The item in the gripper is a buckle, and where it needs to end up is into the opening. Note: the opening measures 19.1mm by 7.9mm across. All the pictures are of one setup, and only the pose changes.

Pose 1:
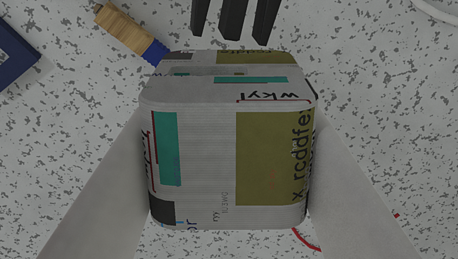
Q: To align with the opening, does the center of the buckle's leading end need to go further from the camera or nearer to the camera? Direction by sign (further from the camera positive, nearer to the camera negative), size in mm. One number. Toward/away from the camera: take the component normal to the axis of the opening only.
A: 4

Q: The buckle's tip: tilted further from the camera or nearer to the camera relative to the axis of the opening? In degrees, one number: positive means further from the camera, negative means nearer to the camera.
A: 5

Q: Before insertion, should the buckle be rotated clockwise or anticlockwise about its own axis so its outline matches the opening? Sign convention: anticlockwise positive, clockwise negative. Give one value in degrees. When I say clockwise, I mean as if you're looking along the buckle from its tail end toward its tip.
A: -12
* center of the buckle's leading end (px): [227, 36]
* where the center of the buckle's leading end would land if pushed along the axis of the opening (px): [228, 75]
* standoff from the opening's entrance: 9 mm

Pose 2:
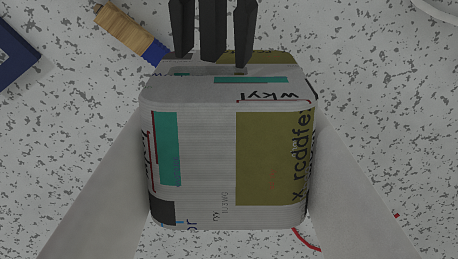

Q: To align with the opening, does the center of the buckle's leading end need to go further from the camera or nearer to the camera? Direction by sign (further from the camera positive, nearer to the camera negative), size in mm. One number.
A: 3

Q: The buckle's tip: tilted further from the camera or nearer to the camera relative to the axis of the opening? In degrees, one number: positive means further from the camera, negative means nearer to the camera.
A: 11

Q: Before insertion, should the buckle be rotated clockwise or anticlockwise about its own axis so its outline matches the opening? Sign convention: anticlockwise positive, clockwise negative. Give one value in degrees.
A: 20
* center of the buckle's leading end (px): [213, 56]
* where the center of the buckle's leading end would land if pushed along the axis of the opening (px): [214, 74]
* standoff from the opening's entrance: 4 mm

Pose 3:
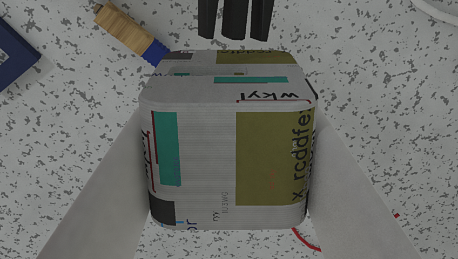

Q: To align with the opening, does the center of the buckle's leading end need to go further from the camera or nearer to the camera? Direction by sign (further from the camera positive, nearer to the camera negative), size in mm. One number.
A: -8

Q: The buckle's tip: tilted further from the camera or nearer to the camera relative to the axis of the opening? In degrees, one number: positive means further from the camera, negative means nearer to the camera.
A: -5

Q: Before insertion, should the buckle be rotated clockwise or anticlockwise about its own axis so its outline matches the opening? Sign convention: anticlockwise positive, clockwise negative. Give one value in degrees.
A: -22
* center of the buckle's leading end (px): [232, 38]
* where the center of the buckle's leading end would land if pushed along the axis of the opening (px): [232, 62]
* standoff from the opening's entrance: 6 mm

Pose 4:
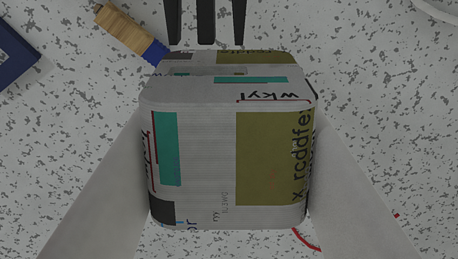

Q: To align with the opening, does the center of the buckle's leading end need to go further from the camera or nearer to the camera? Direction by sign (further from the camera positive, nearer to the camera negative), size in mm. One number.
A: 2

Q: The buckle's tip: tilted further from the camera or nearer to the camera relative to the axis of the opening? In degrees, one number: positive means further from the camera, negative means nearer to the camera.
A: 0

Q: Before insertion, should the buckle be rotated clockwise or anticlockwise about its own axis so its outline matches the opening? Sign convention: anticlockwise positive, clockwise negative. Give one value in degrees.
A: 1
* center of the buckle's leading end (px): [207, 42]
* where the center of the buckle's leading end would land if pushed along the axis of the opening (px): [207, 72]
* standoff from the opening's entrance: 7 mm

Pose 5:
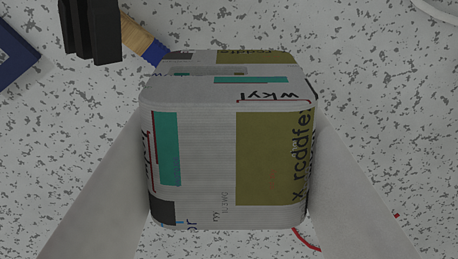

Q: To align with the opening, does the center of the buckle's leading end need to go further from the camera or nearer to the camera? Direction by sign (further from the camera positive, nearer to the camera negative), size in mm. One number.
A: -14

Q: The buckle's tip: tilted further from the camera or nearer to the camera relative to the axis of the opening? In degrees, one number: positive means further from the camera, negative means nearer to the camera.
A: 1

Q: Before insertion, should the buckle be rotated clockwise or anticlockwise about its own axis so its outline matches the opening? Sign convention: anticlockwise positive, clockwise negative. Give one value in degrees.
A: 43
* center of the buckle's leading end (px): [93, 56]
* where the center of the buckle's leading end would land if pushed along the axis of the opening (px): [94, 62]
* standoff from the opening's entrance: 2 mm

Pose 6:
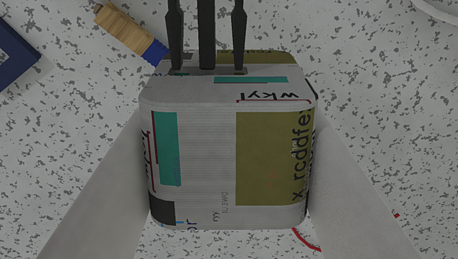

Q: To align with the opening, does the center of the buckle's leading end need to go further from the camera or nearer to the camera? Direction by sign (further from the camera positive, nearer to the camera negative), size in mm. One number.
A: 0

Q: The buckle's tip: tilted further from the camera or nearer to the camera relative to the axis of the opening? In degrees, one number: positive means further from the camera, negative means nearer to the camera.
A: 0

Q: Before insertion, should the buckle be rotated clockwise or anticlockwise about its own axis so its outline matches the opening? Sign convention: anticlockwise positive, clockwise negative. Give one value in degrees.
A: 0
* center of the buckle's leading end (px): [208, 66]
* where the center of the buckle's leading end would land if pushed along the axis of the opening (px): [208, 70]
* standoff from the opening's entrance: 1 mm

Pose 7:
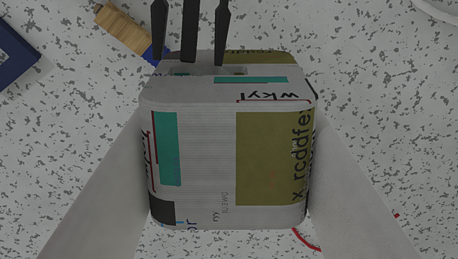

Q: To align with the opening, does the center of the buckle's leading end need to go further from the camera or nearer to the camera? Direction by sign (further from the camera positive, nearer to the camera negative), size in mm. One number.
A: -3

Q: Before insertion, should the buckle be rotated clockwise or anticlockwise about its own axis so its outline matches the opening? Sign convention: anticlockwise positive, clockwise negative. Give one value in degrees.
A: -2
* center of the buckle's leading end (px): [188, 59]
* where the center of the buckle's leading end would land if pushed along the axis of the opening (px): [188, 68]
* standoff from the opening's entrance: 2 mm
